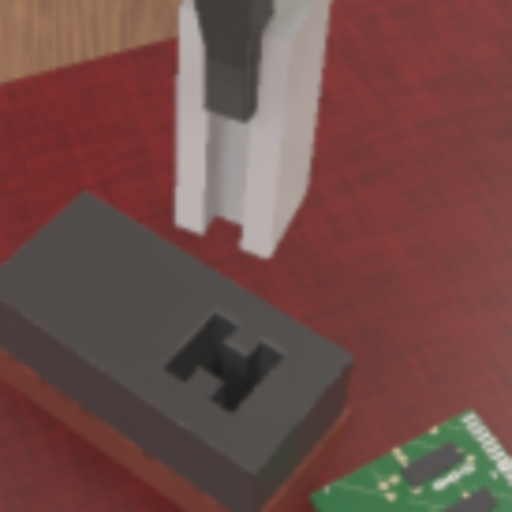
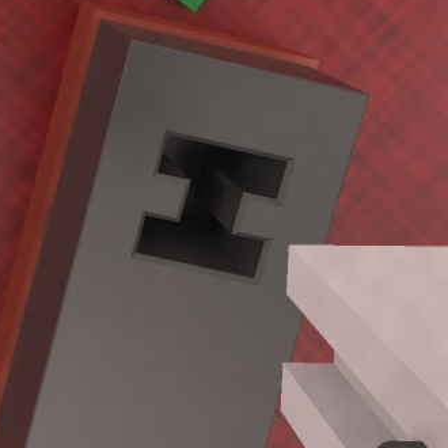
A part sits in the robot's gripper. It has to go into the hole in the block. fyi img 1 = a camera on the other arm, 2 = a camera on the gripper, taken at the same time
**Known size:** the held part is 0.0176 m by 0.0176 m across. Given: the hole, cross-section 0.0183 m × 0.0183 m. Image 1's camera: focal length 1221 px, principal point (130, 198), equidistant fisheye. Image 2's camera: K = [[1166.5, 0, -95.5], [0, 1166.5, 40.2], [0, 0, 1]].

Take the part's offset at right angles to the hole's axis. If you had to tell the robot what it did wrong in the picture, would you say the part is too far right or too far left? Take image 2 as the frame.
I'd say it's too far right.
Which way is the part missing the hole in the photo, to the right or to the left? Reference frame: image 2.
It's missing it to the right.
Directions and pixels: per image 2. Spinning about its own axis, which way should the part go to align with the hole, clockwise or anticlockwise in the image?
It should go clockwise.
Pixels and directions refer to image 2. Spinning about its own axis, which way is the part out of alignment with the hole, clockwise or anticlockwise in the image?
It's out anticlockwise.
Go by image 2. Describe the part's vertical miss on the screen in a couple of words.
Too far up
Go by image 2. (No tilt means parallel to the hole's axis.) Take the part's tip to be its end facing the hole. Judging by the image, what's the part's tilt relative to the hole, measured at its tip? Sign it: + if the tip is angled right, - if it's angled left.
3°
